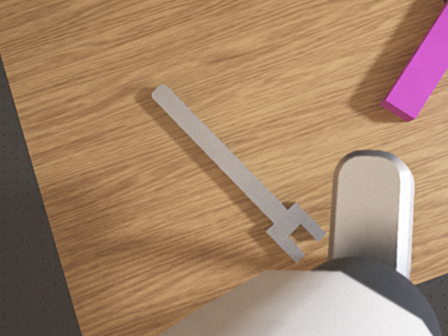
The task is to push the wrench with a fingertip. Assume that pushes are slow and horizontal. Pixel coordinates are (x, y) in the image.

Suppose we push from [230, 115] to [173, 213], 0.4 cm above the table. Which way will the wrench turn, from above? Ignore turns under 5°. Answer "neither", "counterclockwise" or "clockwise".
counterclockwise
